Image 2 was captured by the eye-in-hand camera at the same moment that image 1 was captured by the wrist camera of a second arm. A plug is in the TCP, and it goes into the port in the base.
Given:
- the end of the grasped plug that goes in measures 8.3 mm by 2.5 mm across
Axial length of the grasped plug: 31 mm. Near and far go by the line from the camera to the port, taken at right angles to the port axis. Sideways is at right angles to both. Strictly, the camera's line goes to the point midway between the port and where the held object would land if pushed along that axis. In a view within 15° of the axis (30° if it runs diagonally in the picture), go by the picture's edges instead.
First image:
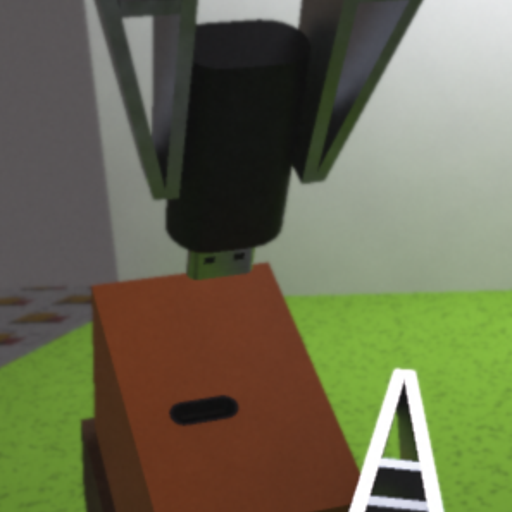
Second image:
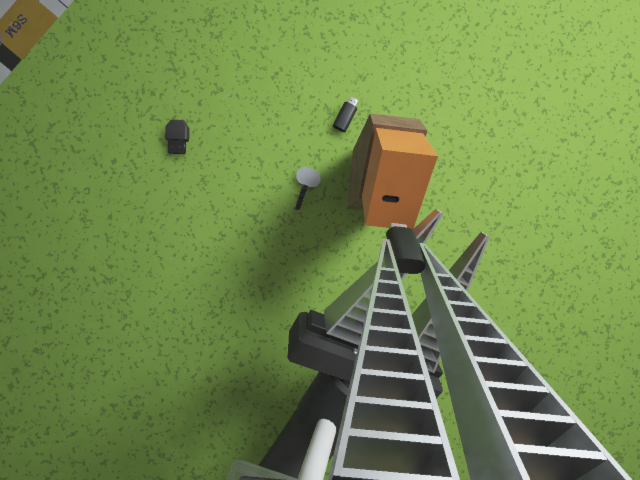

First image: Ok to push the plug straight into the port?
Yes. It's lined up and straight, so push it straight in.
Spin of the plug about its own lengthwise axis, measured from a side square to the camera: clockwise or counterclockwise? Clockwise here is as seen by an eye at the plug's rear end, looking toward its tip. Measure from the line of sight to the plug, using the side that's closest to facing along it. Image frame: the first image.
Counterclockwise
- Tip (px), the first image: (219, 271)
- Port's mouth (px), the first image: (204, 410)
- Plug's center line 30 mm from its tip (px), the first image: (242, 53)
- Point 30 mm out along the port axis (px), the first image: (221, 255)
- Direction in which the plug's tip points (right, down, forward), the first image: [-0.10, 0.64, 0.76]
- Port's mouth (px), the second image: (390, 198)
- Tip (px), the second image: (398, 225)
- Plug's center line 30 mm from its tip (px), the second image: (408, 264)
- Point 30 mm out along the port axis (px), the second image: (398, 228)
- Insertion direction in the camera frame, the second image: [0.04, -0.59, 0.81]
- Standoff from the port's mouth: 27.3 mm
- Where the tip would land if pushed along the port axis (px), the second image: (390, 198)
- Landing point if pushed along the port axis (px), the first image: (204, 410)
